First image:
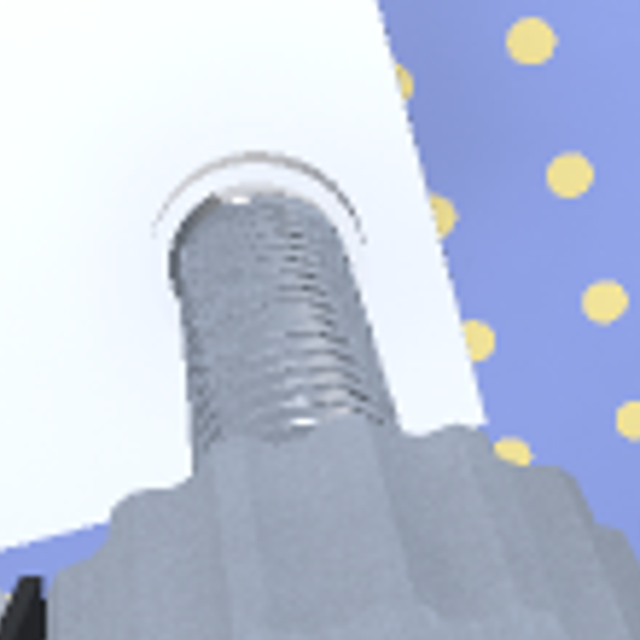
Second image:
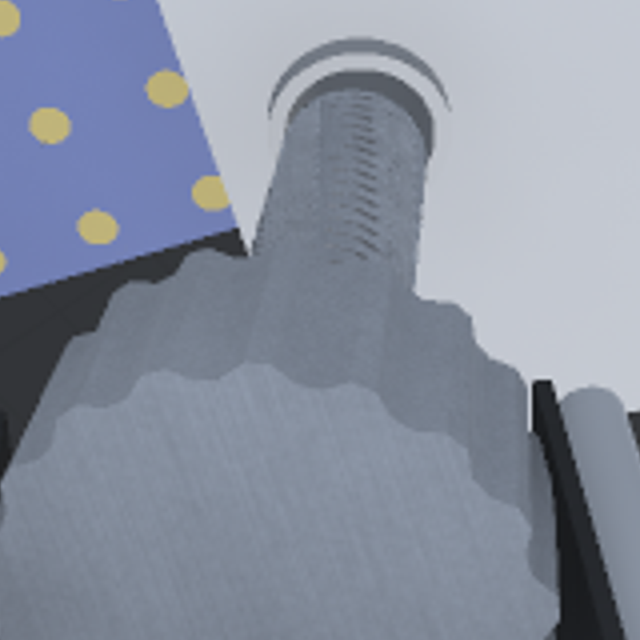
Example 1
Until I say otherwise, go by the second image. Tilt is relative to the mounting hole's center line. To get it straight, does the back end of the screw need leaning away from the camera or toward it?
Away from the camera
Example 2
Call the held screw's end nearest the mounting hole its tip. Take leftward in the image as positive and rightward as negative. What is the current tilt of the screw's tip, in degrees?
-5.9°
